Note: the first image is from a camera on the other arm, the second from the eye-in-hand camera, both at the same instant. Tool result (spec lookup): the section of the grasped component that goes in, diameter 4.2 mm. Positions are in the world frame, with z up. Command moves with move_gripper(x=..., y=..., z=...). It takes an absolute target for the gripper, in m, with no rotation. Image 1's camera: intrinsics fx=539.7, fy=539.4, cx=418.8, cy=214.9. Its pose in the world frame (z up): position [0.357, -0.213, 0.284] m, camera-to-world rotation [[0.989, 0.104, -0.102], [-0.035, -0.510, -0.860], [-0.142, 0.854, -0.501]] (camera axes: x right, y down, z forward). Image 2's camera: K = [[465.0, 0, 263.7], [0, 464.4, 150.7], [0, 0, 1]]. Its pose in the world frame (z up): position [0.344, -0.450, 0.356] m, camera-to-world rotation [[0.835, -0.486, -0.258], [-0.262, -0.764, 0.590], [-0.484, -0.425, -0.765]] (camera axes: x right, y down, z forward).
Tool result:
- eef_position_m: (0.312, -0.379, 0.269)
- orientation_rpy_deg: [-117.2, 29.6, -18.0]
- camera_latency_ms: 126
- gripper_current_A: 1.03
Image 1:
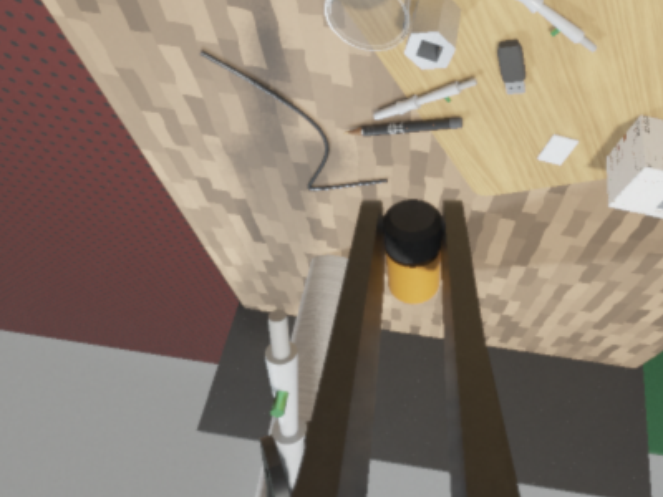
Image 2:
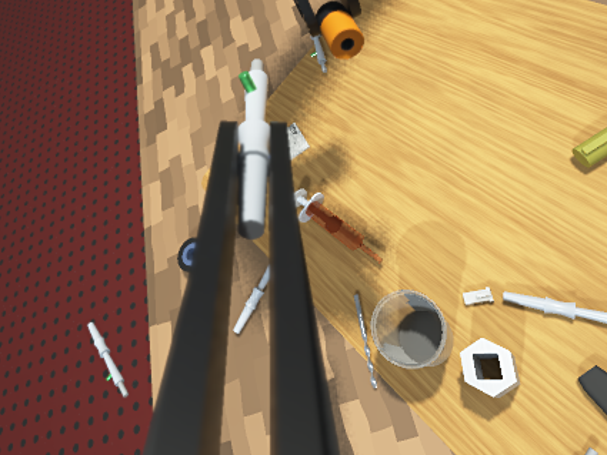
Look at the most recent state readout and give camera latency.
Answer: 126 ms
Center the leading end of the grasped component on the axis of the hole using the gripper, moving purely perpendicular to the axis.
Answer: move_gripper(x=0.342, y=-0.382, z=0.256)
